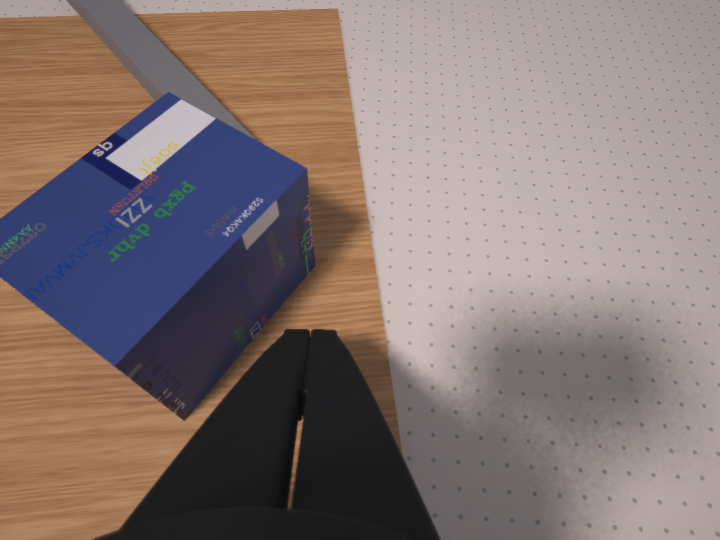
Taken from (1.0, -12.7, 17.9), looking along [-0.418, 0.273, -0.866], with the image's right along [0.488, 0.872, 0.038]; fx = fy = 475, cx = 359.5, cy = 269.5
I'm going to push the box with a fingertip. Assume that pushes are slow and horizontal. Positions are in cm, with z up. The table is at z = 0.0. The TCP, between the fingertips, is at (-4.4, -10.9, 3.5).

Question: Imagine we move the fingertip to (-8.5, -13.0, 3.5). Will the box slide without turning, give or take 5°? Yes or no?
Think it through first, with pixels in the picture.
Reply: The push goes from (310, 342) to (201, 269).
In the picture, it goes mostly left.
The center of mass is at (176, 258). Projected to the push's height, it's at (172, 252).
The push's line passes through the center of mass.
Pushing left, through the center of mass, slides it with almost no turn.
Answer: Yes
